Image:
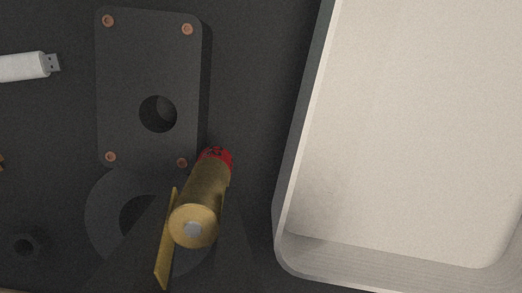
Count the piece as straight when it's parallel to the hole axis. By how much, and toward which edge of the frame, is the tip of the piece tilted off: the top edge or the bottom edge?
3° toward the top edge
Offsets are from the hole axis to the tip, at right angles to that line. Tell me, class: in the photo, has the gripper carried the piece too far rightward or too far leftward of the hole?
It has carried it too far rightward.
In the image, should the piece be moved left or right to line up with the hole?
Left
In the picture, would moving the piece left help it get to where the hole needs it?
Yes
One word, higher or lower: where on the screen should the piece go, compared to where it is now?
higher
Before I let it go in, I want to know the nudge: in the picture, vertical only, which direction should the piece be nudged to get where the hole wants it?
Up
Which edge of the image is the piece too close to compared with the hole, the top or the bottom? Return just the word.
bottom
